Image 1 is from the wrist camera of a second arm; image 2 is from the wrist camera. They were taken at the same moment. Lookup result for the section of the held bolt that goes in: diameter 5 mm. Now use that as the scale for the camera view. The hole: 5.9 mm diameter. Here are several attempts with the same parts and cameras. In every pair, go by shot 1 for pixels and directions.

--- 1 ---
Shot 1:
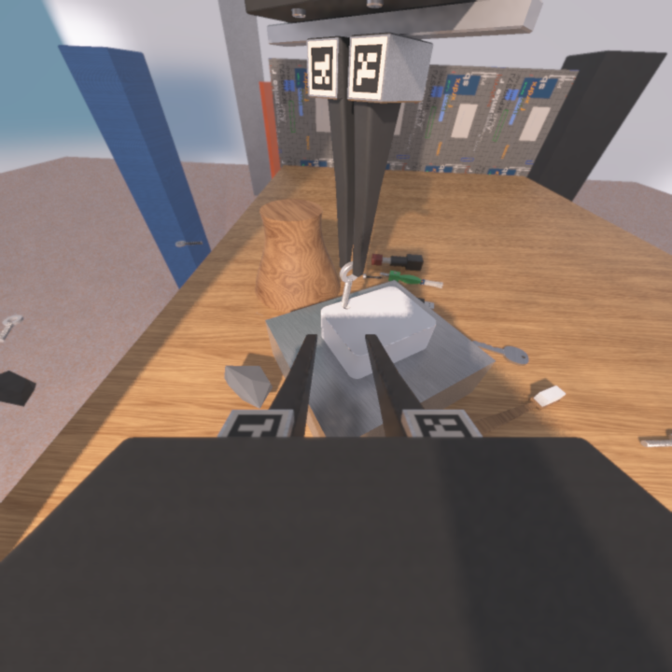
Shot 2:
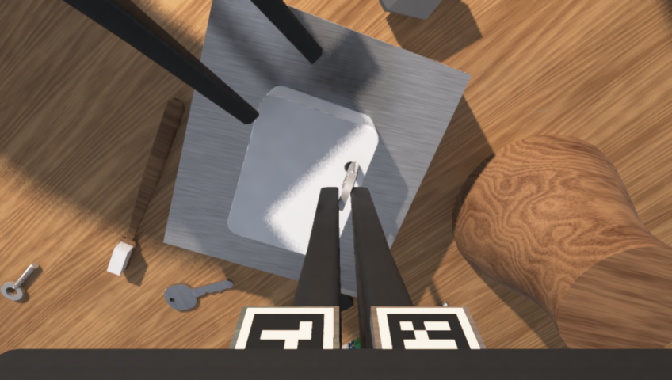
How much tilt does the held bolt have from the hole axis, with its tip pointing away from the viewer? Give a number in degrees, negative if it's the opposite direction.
7

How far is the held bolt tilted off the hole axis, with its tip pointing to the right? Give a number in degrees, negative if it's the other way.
-5
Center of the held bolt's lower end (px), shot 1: [344, 305]
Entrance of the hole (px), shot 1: [346, 306]

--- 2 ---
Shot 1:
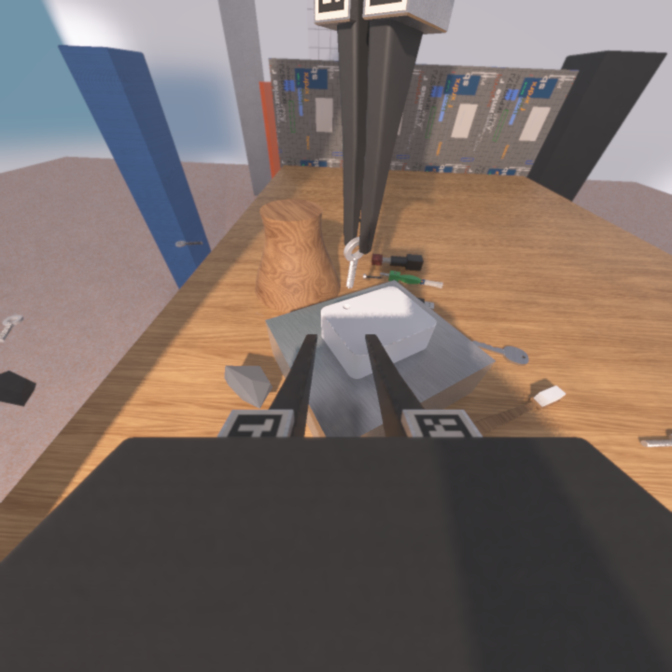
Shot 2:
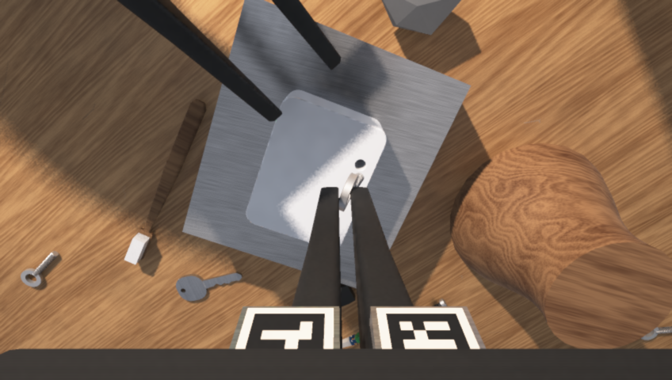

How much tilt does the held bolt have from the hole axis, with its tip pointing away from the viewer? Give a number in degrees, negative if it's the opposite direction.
14

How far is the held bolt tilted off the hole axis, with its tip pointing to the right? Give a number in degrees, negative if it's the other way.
-3
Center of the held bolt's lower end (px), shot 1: [349, 285]
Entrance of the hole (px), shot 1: [346, 306]

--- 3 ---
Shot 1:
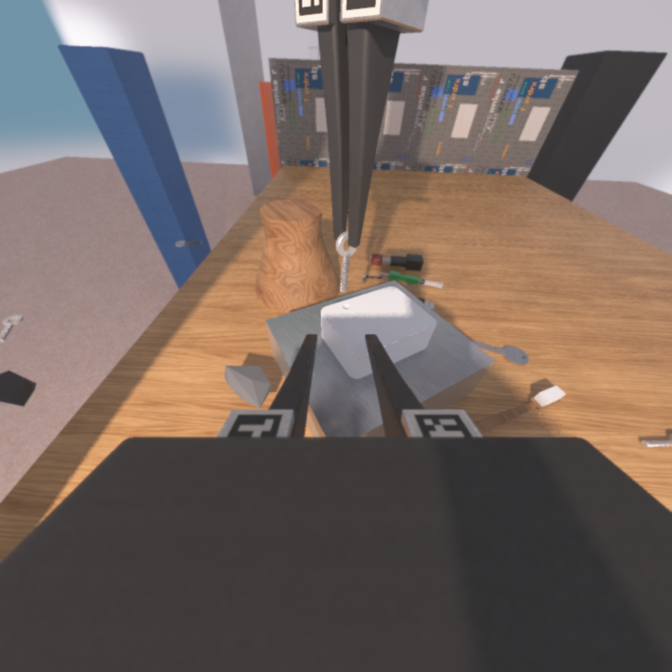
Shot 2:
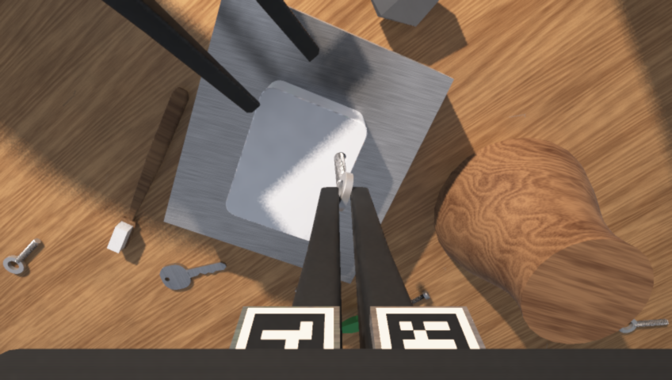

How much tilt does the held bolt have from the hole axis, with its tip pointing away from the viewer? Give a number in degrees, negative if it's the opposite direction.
-6

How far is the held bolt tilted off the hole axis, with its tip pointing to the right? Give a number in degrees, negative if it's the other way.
-2
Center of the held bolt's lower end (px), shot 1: [343, 290]
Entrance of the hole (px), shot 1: [346, 306]

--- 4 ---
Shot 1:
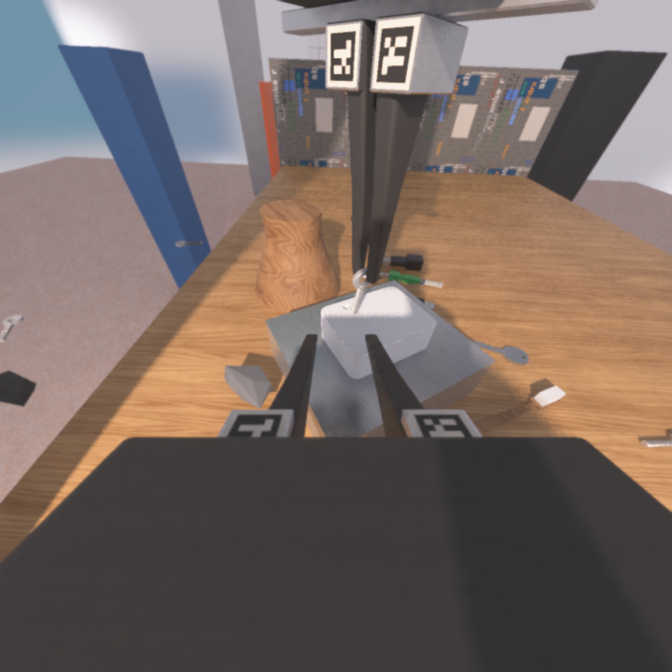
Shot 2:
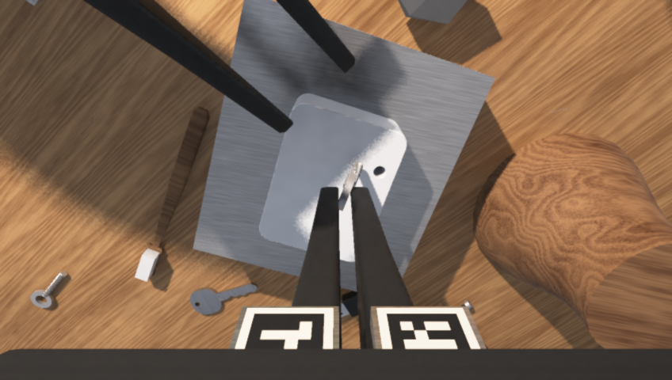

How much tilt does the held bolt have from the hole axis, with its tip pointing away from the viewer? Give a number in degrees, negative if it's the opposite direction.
8

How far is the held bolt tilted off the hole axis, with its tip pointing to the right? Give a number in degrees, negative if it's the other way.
-7
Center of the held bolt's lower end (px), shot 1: [353, 312]
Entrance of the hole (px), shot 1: [346, 306]

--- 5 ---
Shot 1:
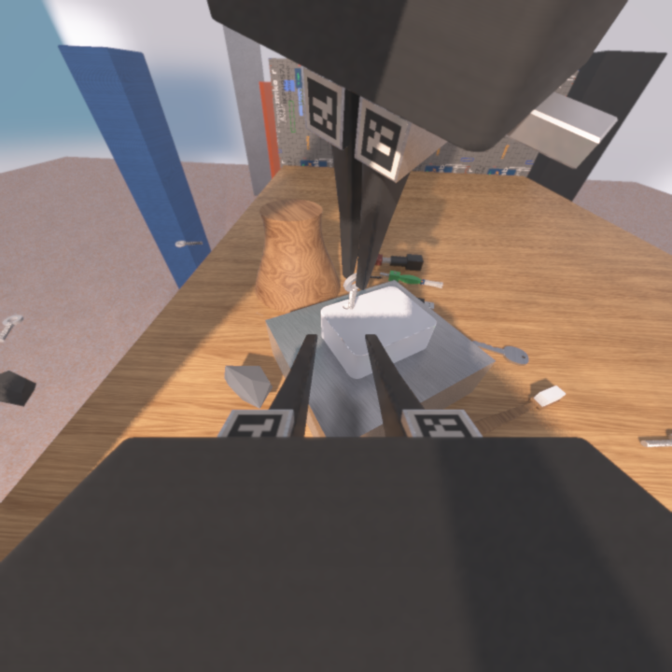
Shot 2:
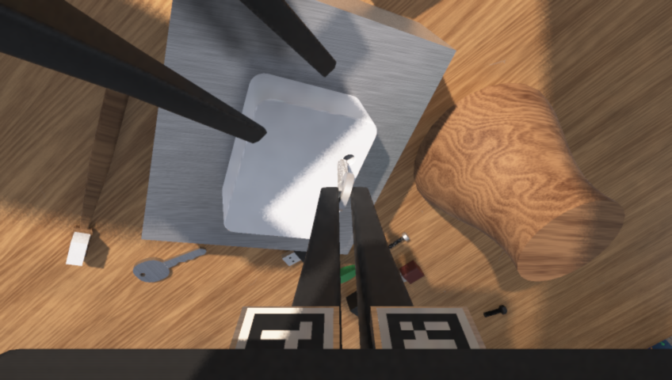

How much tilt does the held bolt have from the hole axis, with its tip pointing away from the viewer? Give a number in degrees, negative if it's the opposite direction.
22

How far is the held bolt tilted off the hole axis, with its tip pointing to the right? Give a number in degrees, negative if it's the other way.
-2
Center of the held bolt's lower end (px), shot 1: [350, 307]
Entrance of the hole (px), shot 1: [346, 306]

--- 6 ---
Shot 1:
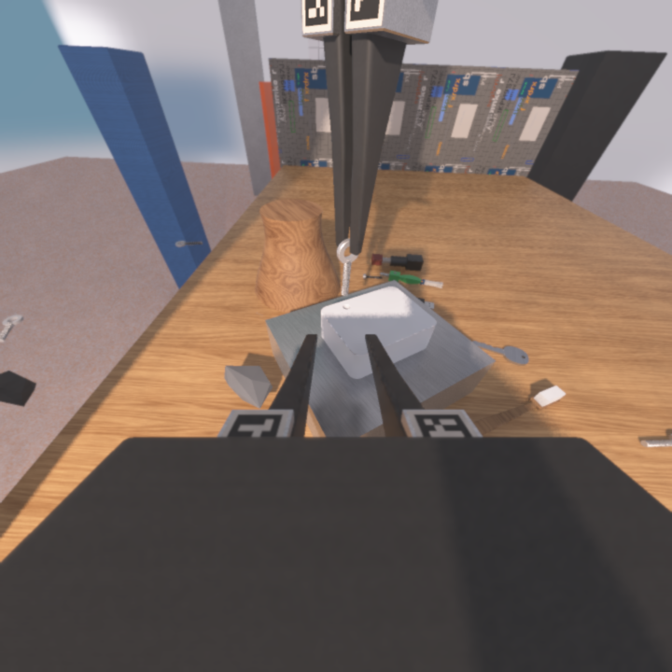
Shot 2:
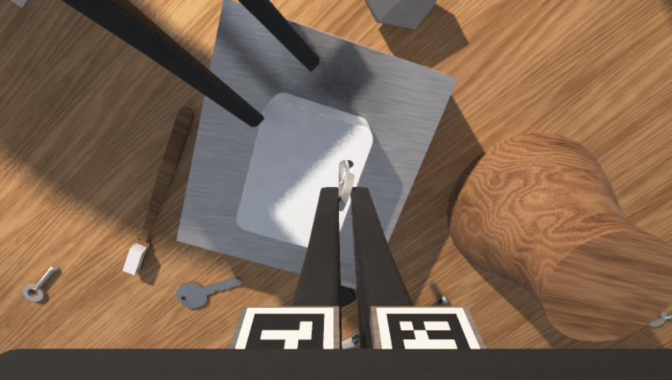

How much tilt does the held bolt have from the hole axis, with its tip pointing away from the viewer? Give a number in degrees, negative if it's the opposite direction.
0

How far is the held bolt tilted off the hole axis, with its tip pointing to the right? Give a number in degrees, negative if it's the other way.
-1
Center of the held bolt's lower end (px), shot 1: [344, 293]
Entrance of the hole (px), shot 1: [346, 306]
